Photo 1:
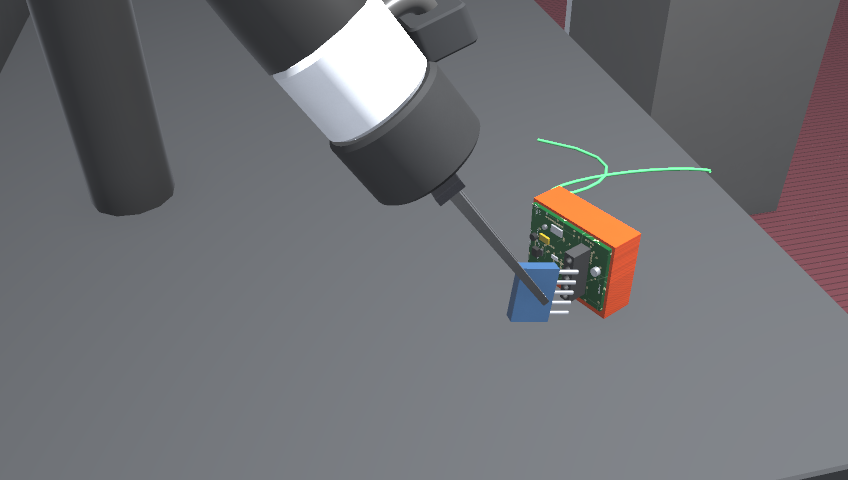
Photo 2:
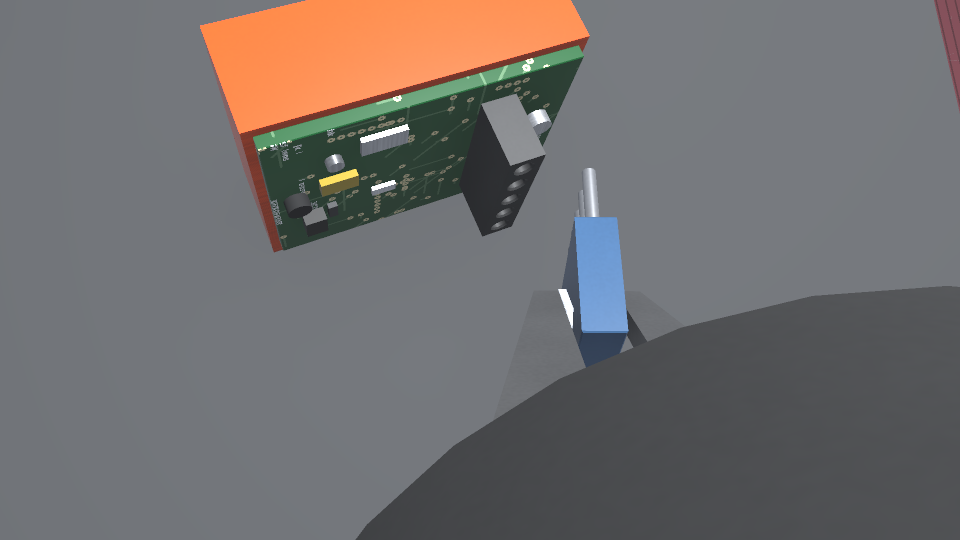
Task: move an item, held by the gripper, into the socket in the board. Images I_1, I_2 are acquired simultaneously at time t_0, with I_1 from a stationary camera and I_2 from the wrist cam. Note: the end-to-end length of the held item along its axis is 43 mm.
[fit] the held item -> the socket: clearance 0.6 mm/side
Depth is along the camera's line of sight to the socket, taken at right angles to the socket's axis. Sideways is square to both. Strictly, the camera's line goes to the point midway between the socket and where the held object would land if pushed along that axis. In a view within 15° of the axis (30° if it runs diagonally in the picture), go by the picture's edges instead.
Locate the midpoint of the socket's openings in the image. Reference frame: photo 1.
(566, 278)
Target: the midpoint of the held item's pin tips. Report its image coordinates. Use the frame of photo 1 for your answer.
(572, 292)
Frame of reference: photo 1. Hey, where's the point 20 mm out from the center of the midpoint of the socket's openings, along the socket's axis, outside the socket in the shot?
(546, 289)
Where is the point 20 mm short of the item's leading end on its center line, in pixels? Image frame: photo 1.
(545, 292)
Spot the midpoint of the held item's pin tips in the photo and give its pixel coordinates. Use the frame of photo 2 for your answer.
(580, 213)
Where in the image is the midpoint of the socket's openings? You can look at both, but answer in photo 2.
(511, 199)
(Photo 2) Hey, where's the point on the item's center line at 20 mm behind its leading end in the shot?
(585, 283)
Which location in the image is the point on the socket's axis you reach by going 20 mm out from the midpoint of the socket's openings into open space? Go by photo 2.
(544, 271)
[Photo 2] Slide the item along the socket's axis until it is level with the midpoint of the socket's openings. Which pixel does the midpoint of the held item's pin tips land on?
(564, 179)
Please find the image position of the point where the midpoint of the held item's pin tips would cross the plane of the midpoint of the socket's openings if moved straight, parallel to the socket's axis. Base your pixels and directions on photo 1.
(582, 286)
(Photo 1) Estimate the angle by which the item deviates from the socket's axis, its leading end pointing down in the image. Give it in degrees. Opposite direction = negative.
27
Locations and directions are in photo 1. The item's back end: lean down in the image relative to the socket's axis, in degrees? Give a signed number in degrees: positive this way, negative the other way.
-27
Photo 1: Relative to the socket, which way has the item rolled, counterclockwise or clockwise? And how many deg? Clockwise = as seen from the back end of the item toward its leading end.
7° counterclockwise
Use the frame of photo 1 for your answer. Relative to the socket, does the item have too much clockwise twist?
No.
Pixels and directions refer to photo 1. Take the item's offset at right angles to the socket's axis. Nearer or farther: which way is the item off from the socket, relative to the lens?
Nearer
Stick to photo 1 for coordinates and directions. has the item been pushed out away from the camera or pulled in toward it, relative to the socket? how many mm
pulled in toward the camera, 10.0 mm
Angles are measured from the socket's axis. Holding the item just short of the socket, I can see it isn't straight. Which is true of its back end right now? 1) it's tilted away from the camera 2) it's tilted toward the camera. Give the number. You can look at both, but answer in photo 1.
1
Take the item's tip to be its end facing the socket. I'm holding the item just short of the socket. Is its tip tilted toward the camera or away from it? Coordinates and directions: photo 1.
Toward the camera.
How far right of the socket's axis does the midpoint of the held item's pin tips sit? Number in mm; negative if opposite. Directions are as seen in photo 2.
13.9
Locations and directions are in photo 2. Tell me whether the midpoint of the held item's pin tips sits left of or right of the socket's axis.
Right
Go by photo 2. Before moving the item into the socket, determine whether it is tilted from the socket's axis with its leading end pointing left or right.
Right
